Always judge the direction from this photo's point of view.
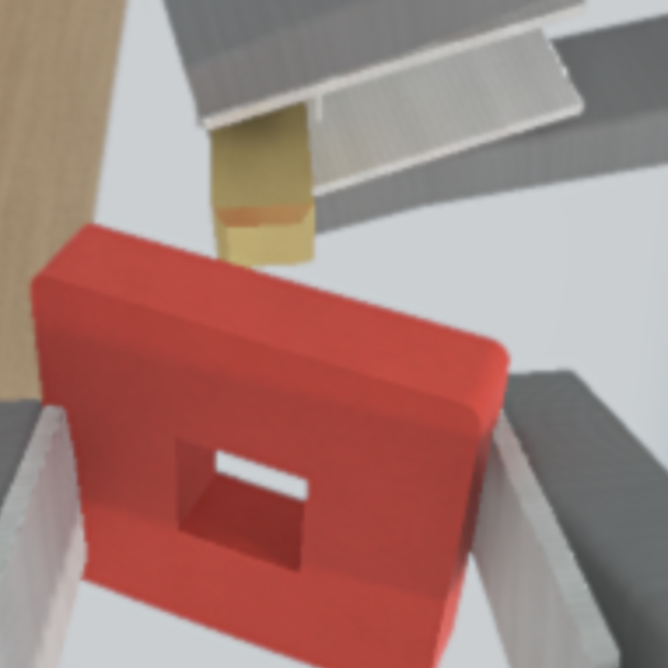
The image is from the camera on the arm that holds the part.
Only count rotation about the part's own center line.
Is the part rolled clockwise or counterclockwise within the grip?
clockwise
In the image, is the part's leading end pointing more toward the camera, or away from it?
away
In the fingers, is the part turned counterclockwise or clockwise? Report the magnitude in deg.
clockwise, 5.0°
